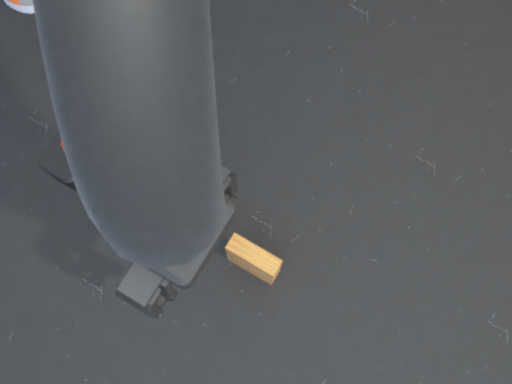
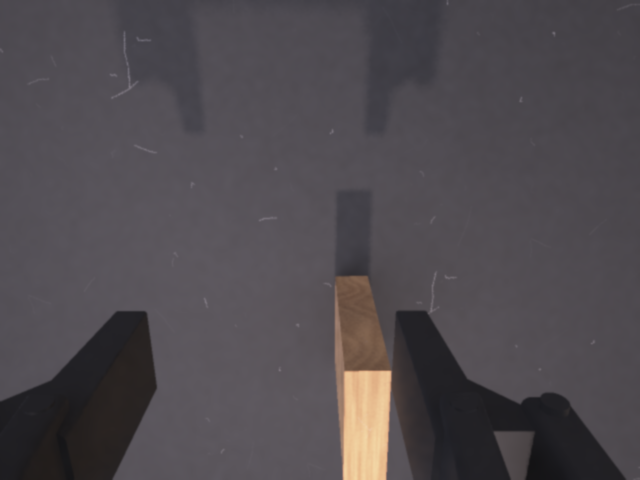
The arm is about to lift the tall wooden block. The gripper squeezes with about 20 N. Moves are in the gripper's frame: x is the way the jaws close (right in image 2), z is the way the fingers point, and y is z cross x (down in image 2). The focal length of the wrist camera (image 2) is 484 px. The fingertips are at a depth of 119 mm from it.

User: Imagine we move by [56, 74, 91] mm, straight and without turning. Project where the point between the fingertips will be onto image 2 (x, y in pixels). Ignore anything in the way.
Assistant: [411, 376]

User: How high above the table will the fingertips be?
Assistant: -1 mm

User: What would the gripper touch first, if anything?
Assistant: The tall wooden block
